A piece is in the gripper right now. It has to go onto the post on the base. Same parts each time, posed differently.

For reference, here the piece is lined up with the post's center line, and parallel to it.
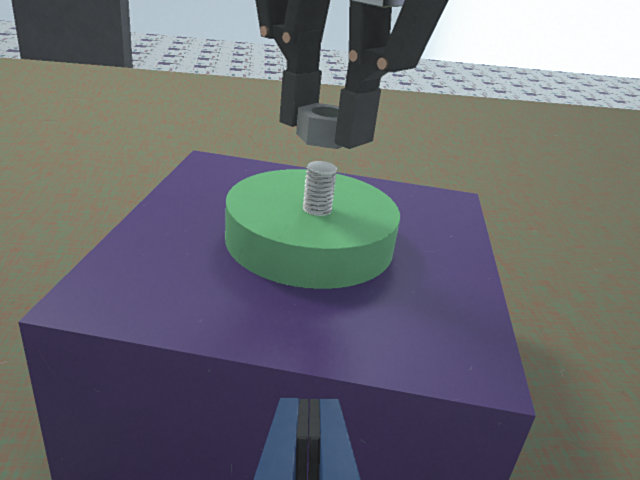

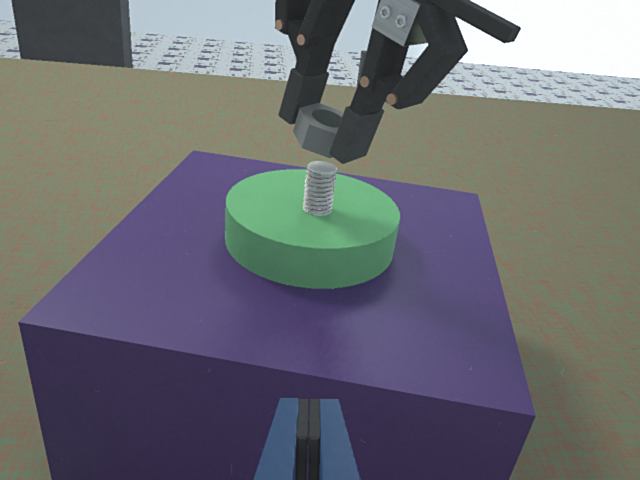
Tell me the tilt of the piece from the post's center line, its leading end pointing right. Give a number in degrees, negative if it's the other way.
-11
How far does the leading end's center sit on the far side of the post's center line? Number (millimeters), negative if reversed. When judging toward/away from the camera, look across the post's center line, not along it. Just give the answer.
2.5
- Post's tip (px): [322, 166]
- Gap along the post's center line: 12.1 mm

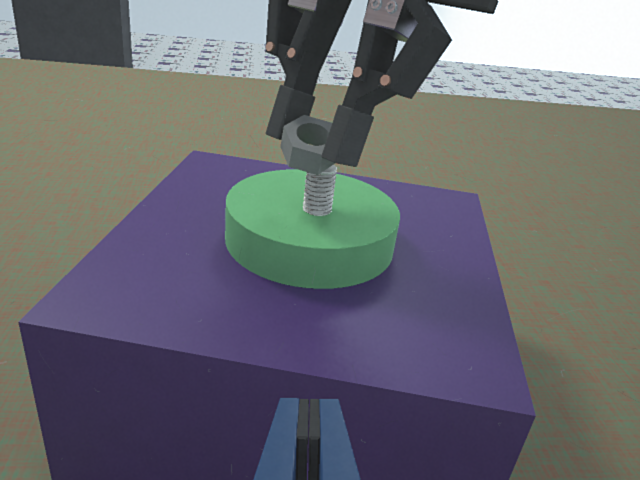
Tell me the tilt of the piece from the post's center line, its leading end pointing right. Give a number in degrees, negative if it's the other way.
-6
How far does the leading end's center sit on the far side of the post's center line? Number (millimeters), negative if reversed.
0.2
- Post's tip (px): [322, 166]
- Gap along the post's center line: 5.3 mm

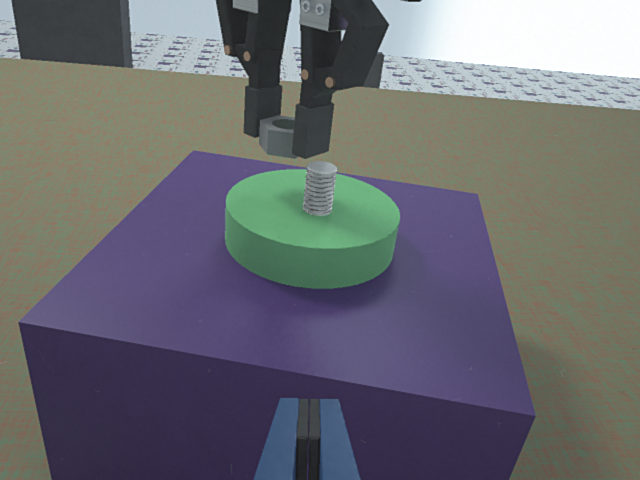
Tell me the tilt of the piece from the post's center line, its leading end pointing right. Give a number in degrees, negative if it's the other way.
0
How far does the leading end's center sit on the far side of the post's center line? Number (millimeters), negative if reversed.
18.2
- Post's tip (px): [322, 166]
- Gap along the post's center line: 0.7 mm

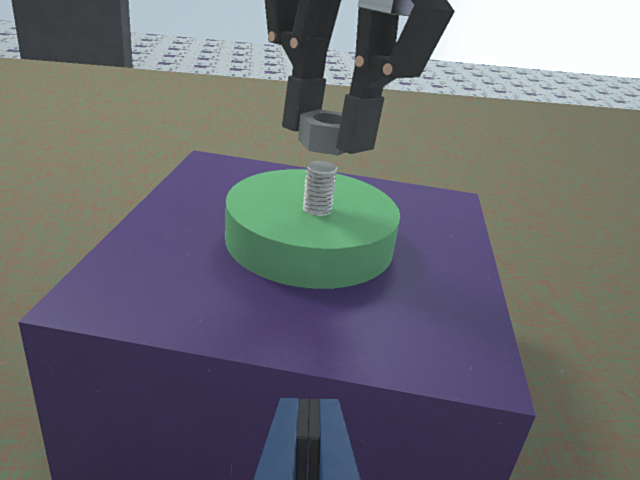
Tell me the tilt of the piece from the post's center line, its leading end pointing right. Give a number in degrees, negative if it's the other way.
0
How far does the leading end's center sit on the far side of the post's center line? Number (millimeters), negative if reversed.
1.2
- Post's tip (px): [322, 166]
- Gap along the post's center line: 11.4 mm

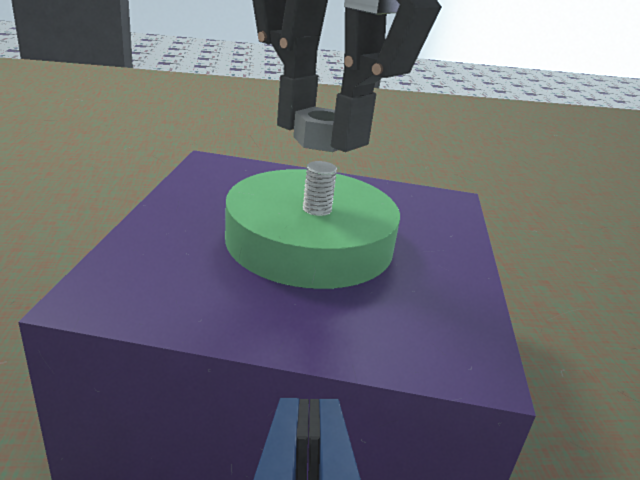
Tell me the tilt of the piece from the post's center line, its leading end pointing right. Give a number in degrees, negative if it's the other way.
0
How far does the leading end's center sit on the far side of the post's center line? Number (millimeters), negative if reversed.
4.1
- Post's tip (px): [322, 166]
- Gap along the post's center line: 11.6 mm

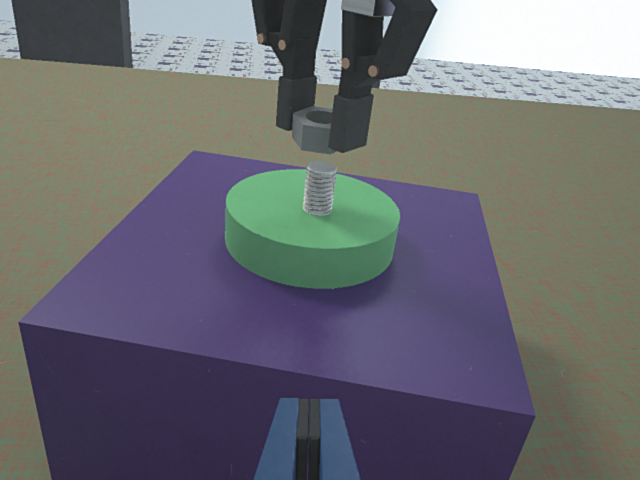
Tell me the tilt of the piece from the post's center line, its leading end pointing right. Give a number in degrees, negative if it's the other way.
1
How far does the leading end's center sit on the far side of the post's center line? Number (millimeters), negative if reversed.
7.3
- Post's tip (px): [322, 166]
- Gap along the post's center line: 10.2 mm

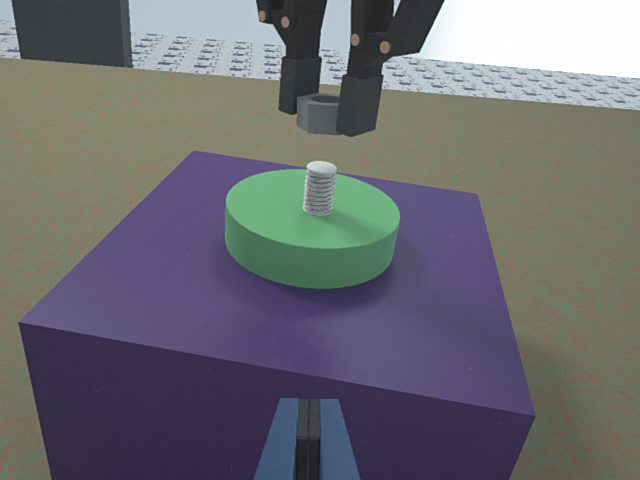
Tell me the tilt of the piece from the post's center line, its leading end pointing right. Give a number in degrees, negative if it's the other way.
4
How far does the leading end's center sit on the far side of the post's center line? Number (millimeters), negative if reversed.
-4.8
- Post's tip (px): [322, 166]
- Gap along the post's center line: 22.1 mm
